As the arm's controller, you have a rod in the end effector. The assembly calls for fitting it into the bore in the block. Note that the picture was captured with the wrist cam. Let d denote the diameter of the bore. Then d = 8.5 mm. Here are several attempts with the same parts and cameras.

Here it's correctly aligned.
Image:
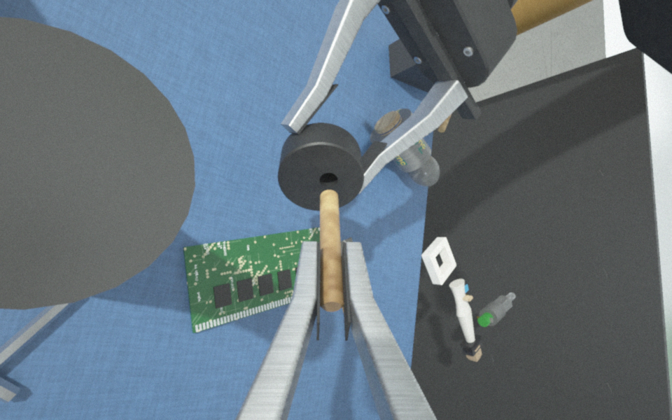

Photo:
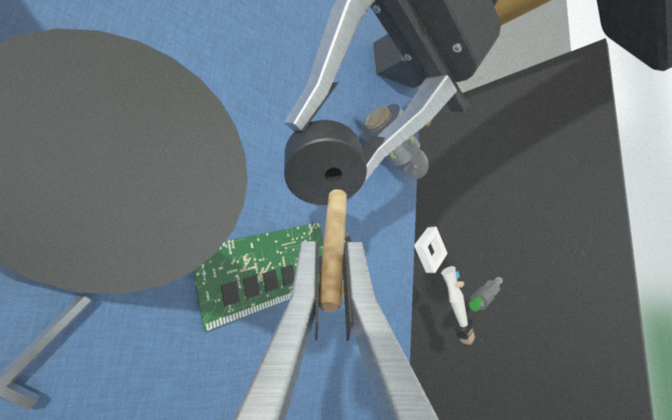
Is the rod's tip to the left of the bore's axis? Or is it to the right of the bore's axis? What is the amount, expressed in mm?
Right, 0.5 mm

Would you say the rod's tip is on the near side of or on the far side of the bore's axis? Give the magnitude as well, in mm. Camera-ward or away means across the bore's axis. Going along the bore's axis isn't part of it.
Near side, 2.3 mm

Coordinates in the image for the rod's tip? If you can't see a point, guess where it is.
(337, 195)

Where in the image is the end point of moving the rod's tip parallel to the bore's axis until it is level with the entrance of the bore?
(333, 170)

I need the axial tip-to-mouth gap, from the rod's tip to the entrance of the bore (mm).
17.7 mm

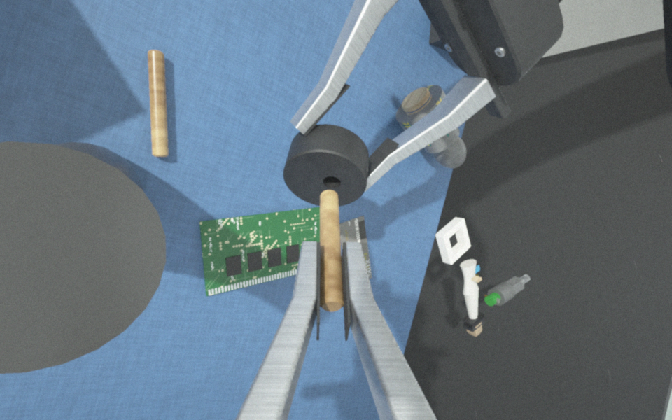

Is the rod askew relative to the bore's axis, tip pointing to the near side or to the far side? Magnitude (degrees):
Far side, 11.2°

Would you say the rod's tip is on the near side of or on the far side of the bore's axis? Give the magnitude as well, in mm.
Near side, 5.0 mm

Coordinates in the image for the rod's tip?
(329, 195)

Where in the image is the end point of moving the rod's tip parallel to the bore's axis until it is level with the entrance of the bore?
(332, 175)

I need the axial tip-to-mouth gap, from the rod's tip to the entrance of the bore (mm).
12.0 mm

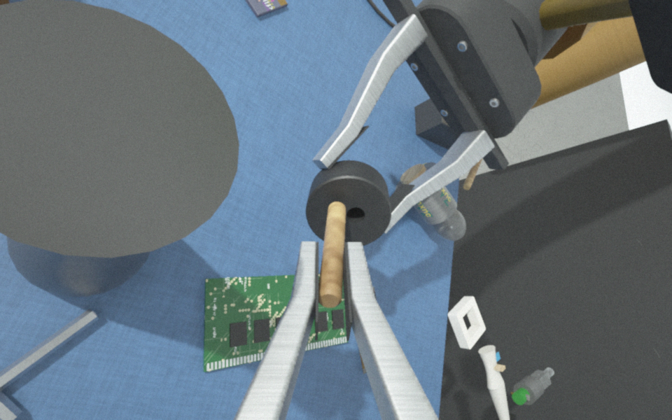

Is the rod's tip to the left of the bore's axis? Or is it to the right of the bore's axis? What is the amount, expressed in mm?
Left, 8.6 mm

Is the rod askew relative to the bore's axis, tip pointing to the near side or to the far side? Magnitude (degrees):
0.0°

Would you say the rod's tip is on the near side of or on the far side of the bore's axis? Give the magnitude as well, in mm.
Near side, 5.3 mm

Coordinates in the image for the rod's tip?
(337, 208)

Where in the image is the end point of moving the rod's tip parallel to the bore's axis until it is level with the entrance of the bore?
(337, 204)

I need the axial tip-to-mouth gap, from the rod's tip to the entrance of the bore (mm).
3.2 mm

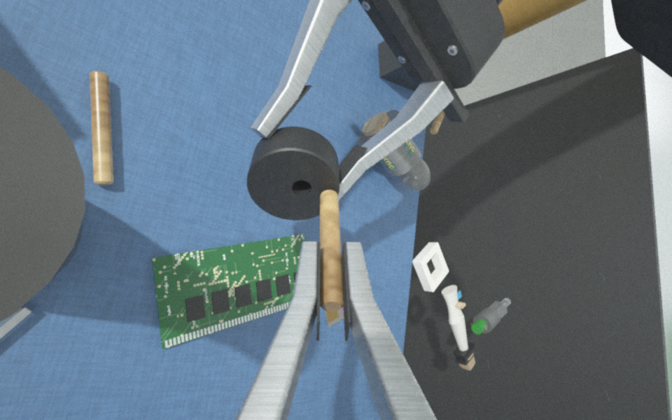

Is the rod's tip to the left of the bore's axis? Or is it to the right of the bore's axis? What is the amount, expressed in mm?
Right, 11.8 mm

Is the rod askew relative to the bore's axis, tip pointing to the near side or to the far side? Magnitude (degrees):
0.0°

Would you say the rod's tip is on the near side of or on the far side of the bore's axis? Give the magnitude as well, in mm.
Far side, 3.3 mm

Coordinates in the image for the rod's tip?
(329, 195)

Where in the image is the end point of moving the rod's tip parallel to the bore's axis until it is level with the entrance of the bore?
(329, 194)

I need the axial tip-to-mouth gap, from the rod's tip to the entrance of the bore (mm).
0.6 mm

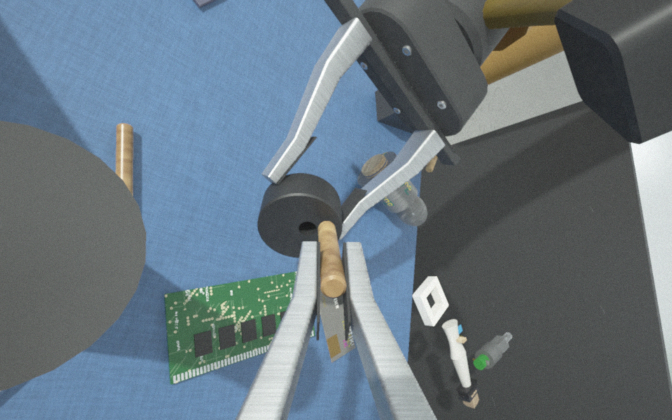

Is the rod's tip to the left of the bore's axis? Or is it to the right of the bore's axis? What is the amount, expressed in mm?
Right, 8.7 mm

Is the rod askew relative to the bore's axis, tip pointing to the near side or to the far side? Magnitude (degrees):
Far side, 21.5°

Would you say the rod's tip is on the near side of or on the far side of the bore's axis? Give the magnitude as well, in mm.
Near side, 2.8 mm

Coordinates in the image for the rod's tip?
(326, 228)

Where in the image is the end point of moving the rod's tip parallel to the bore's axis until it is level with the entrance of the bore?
(326, 224)

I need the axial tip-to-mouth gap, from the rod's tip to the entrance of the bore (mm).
3.0 mm
